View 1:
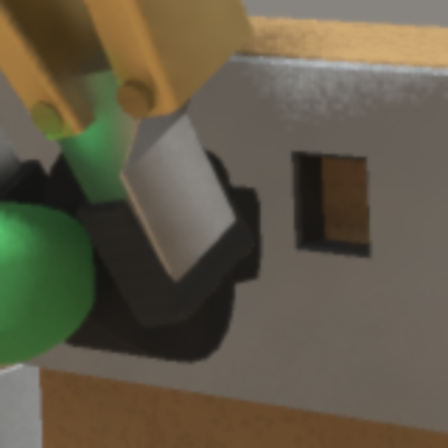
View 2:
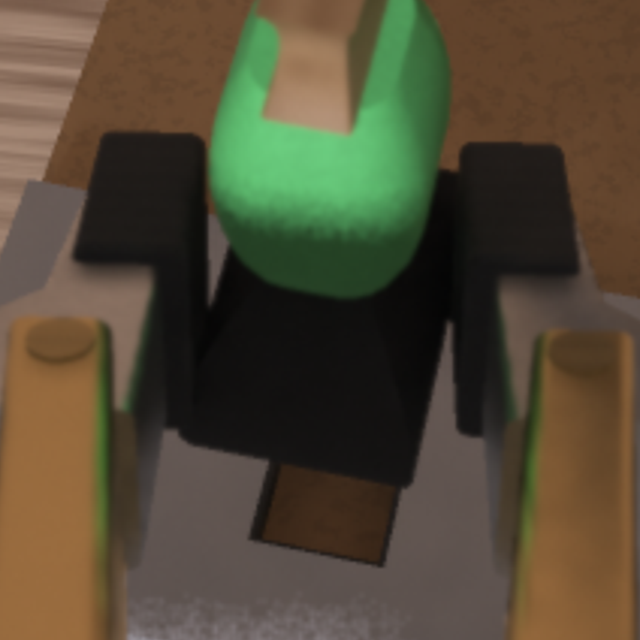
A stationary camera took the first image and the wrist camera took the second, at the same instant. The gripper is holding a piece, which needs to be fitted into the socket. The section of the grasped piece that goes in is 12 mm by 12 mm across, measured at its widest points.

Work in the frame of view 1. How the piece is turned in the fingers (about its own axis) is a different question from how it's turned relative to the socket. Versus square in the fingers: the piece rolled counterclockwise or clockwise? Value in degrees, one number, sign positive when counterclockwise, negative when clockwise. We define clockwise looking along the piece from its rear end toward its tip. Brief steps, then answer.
Across its tip, its midline runs from [241, 199] to [243, 250]
Square in the fingers, that would run from [237, 199] to [246, 250]
So it's rolled about 11° clockwise
Answer: -11
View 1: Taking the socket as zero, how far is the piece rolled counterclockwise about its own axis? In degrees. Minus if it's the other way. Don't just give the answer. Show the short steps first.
Across its tip, its midline runs from [241, 199] to [243, 250]
Matched to the socket, that would run from [241, 199] to [243, 250]
So it's rolled about 0°
Answer: 0
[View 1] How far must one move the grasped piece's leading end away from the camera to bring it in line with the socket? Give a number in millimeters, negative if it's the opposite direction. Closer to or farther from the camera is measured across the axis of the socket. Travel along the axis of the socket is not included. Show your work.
View 1: tip at [242, 224], socket at [330, 204]
View 2: tip at [331, 412], socket at [331, 491]
Let g be the gap along the axis, d the offset away from view 1's camera, and s the offset downward in view 1
s ≈ 0.0 mm
In view 1 it looks 12.1 mm out along the axis: 0.68 g + 0.73 d = 12.1
In view 2 it looks 0.0 mm across the axis (right is positive): 1.0 d - 0.03 s = 0.0
Solving: g = 17.8 mm, d = 0.0 mm
Answer: 0.0
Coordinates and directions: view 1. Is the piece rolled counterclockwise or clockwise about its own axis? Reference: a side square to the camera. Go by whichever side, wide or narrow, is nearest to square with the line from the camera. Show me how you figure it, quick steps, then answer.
Across its tip, its midline runs from [241, 199] to [243, 250]
Square to the camera, that would run from [236, 200] to [247, 249]
So it's rolled about 14° clockwise
Answer: clockwise
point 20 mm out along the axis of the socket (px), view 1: [231, 227]
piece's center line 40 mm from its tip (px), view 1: [22, 277]
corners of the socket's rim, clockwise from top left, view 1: [295, 155], [363, 162], [366, 253], [298, 245]
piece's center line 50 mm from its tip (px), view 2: [332, 92]
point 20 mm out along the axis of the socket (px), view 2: [331, 402]
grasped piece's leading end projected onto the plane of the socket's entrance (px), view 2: [331, 491]
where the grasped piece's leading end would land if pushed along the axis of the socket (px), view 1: [330, 204]
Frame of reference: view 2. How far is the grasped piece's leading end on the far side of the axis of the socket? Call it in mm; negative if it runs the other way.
0.0
